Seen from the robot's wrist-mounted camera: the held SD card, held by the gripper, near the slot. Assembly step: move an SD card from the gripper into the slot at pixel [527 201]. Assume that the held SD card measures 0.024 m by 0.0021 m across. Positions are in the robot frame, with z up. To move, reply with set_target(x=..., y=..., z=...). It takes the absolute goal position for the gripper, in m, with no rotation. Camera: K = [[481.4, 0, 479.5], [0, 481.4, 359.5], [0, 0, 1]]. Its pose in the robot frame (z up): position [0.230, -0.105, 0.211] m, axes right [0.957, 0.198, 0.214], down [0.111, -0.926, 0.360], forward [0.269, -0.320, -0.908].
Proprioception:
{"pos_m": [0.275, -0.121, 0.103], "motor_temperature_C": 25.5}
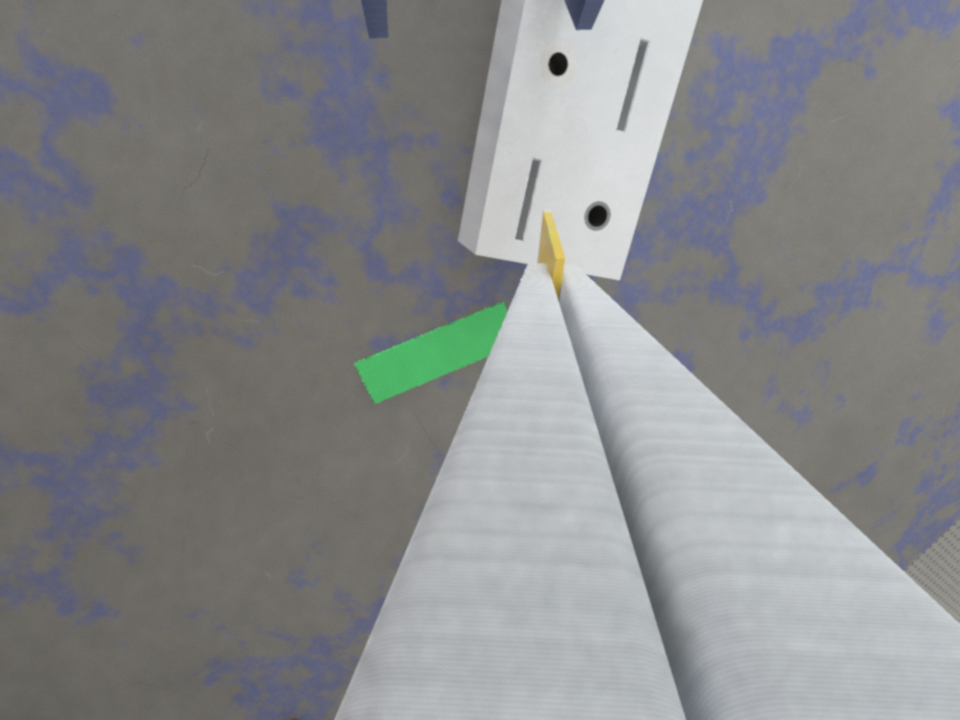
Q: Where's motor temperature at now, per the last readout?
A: 25.5 C
